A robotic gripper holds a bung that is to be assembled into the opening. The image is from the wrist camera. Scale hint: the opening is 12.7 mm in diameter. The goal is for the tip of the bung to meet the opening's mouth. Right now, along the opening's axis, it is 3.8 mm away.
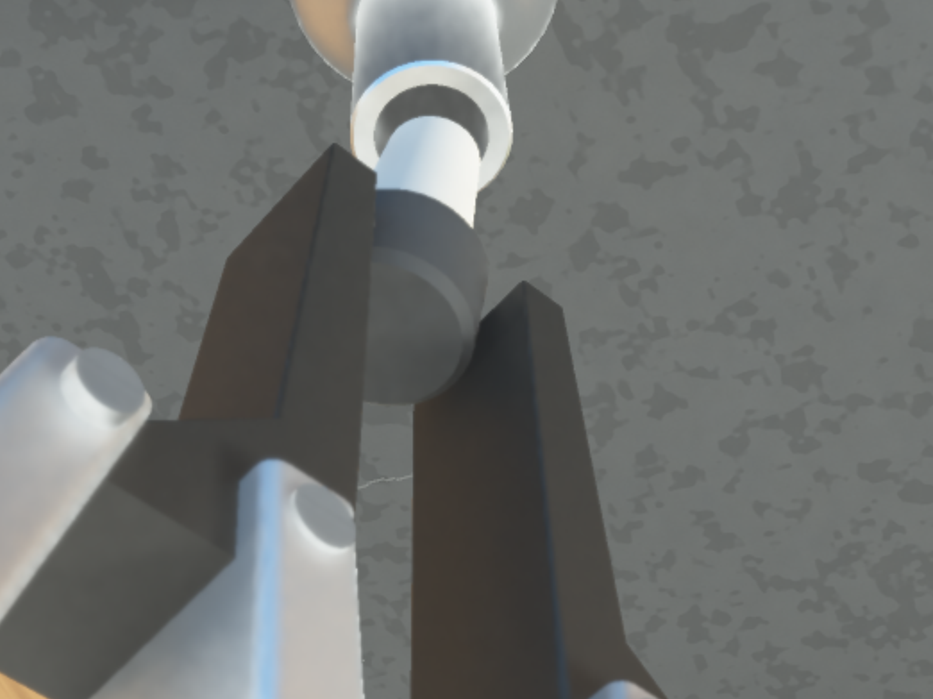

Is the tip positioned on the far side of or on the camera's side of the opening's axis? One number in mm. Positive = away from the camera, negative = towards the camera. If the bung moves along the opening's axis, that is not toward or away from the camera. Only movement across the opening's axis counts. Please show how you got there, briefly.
Tip at (433, 158), opening at (431, 136)
Gap along the axis ≈ 3.8 mm
Pushed straight in, it lands at (432, 142)
Its miss has a component of 5.8 px away from the camera
Scale that way ≈ 8.12 px/mm
Offset = 5.8 / 8.12 = 0.7 mm
So: 0.7
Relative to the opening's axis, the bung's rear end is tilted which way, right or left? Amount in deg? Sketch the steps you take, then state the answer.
Tip at (433, 158)
30 mm back along its center line: (383, 314)
If it were straight, that would be at (440, 309)
The difference has a component of 56.4 px left
At about 11.0 px/mm, that's 56.4 / 11.0 = 5.1 mm
Its rear end leans asin(5.1 / 30) = 10° that way, so its tip points right
So: left, 10 degrees
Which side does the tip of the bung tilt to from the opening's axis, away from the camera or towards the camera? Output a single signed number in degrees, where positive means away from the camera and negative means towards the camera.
-1
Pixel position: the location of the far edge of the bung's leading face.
(435, 199)
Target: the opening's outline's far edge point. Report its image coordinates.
(433, 187)
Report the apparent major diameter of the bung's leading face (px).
94 px
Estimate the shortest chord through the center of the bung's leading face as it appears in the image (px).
81 px
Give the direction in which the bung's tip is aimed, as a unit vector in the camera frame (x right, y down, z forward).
[0.15, -0.47, 0.87]
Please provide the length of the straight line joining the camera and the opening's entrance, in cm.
16.9 cm
